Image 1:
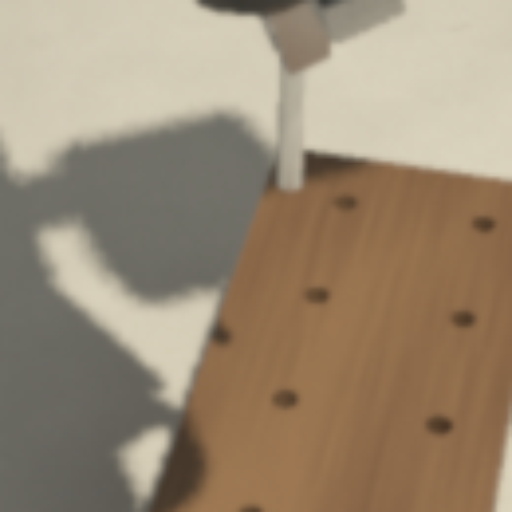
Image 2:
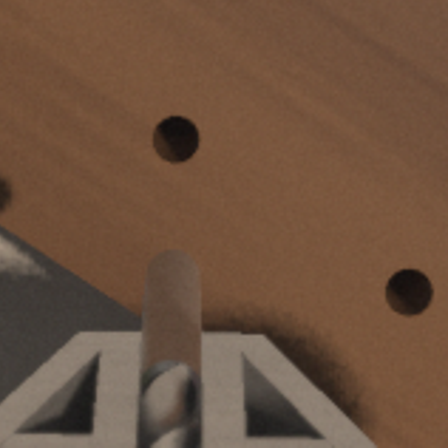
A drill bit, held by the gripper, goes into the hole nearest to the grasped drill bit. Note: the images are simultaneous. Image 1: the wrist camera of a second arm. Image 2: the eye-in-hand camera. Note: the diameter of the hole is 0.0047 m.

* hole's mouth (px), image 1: (285,398)
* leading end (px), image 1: (289,184)
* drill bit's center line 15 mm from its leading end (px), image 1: (291,109)
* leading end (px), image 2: (172,275)
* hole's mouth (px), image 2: (175,139)
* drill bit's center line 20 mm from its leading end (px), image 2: (170,367)
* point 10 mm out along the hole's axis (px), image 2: (175,160)
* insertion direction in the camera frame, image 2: [-0.01, 0.02, 1.00]
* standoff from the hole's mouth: 50 mm
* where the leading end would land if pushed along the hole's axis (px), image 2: (176,139)
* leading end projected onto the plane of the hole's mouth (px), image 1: (285,399)

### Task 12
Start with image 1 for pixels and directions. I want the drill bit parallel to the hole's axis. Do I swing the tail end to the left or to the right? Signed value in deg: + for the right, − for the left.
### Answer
0
